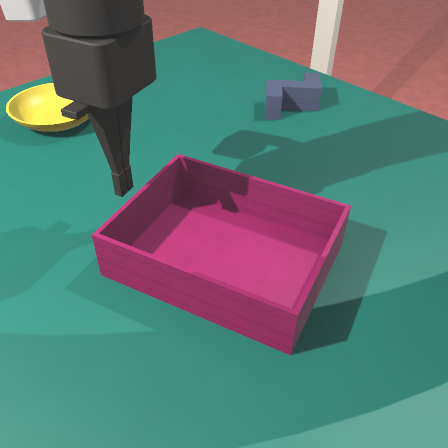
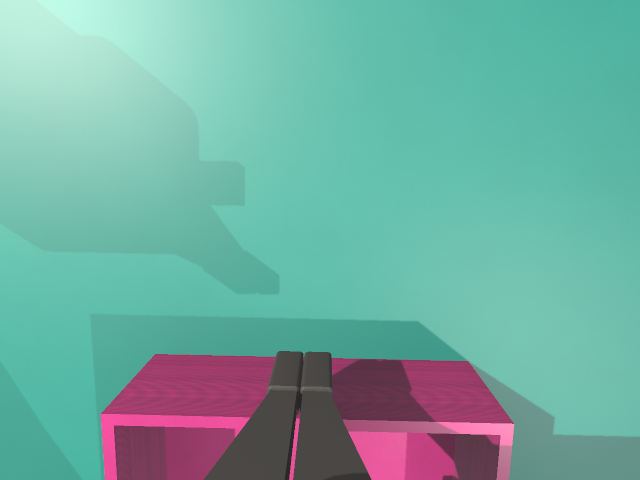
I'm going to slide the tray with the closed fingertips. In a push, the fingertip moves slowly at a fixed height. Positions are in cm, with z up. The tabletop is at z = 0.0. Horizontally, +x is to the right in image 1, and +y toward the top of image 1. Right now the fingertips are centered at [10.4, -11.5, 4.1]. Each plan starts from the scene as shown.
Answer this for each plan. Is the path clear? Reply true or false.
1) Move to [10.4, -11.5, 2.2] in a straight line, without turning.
true
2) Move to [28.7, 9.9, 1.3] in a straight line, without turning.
false
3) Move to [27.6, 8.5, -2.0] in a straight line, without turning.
false
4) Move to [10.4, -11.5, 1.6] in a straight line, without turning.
true
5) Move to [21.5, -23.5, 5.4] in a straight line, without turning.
false
